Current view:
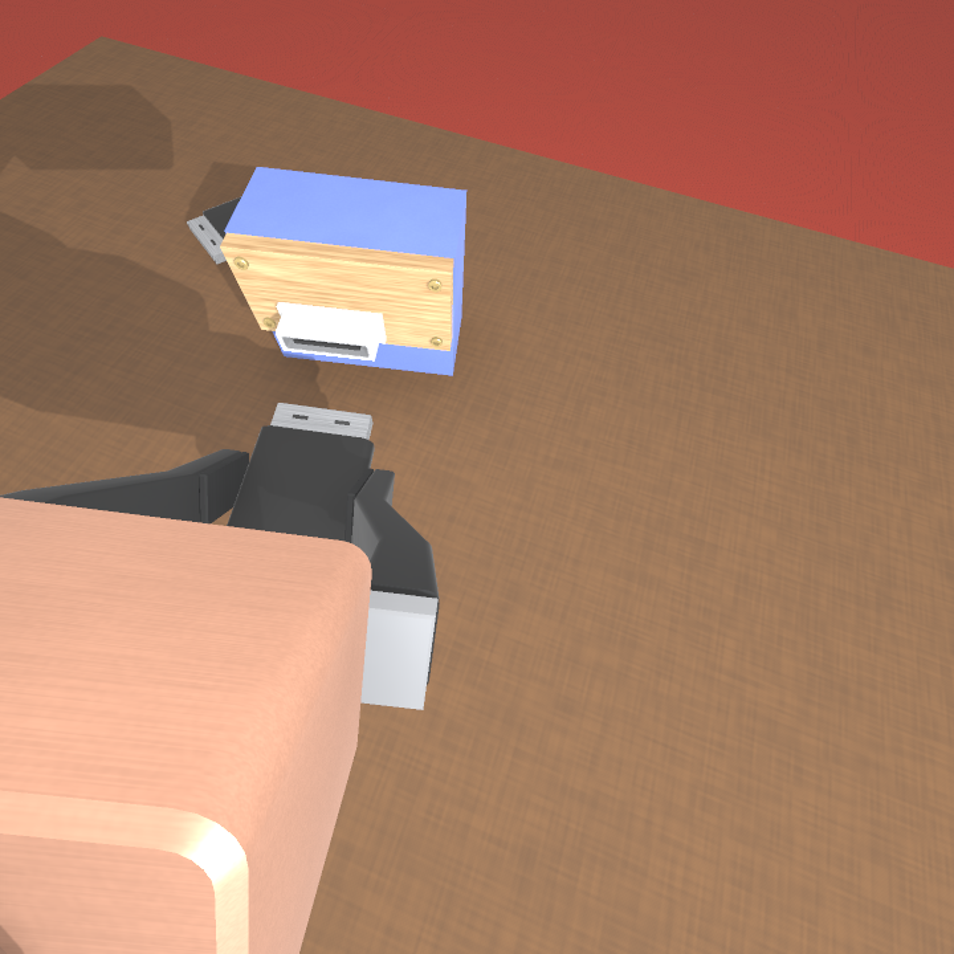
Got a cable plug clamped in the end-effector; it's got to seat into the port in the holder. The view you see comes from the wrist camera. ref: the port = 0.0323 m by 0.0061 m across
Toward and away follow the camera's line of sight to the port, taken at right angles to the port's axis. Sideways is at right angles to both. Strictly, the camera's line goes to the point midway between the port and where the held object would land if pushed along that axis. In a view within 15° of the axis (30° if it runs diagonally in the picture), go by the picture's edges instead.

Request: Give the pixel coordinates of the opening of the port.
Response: [326, 347]

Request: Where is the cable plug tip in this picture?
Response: [326, 412]

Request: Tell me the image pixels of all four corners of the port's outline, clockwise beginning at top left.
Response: [282, 336], [366, 346], [368, 357], [287, 347]

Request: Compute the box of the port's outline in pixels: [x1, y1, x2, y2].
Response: [282, 336, 368, 357]

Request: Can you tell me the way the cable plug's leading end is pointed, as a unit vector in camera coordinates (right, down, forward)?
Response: [0.10, -0.89, 0.44]

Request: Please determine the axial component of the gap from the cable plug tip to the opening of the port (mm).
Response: 32

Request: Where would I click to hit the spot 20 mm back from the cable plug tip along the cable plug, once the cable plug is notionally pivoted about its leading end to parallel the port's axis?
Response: [311, 463]

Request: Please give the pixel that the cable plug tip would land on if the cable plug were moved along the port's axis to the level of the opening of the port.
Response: [346, 342]

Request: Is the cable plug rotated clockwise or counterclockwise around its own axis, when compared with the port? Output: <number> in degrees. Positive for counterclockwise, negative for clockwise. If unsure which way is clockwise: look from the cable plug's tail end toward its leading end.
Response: -2

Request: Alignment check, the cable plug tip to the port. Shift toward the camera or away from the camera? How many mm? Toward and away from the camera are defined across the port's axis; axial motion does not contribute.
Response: 7 mm away

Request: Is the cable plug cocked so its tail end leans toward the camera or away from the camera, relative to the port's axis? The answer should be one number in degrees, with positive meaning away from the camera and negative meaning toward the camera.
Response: 0
